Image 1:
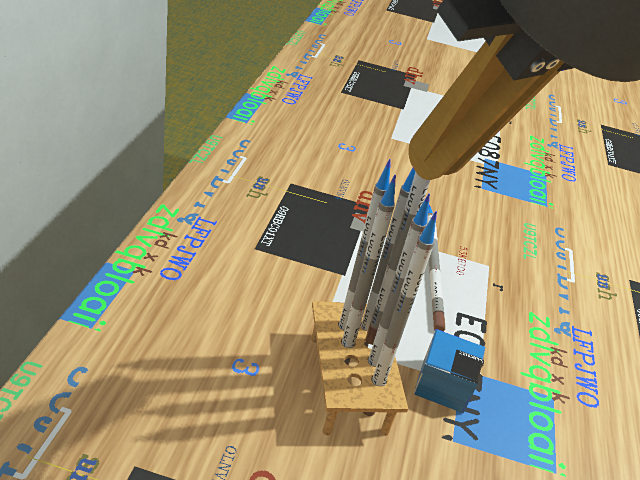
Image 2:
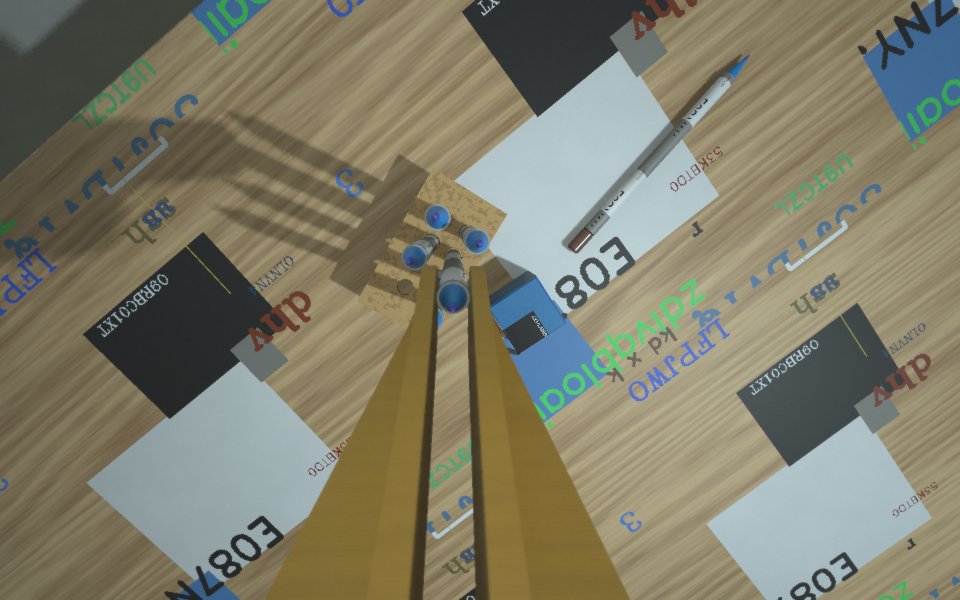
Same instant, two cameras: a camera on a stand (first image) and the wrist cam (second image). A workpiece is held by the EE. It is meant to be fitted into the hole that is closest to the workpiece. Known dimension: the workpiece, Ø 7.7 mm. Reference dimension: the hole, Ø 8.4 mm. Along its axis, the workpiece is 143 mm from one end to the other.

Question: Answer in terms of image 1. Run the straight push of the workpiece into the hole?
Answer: Yes. It's lined up and straight, so slide it straight in.
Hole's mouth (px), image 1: (371, 343)
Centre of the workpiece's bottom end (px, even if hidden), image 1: (371, 341)
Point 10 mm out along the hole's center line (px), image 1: (374, 331)
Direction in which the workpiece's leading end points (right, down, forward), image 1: [-0.17, 0.77, 0.62]
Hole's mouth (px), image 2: (453, 255)
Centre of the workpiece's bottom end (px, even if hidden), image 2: (453, 256)
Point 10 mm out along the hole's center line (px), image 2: (453, 257)
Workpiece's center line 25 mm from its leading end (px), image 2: (453, 260)
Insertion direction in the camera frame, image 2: [-0.06, -0.17, 0.98]
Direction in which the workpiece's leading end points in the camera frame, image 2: [-0.06, -0.17, 0.98]
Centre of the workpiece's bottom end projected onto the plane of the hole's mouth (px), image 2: (453, 255)
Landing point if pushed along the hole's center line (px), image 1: (370, 343)
